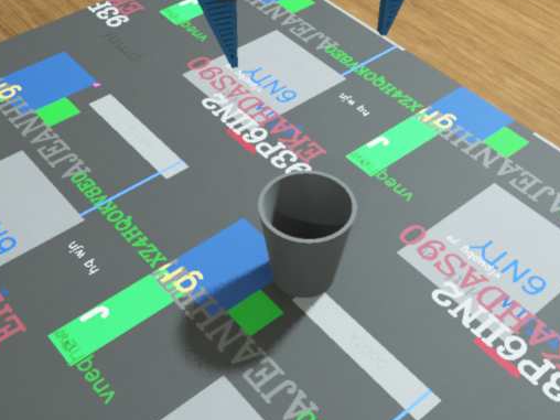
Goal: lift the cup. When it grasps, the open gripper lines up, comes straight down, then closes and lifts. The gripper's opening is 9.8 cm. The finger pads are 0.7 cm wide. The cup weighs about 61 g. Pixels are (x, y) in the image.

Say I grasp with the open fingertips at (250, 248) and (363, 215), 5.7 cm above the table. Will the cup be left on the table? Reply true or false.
false
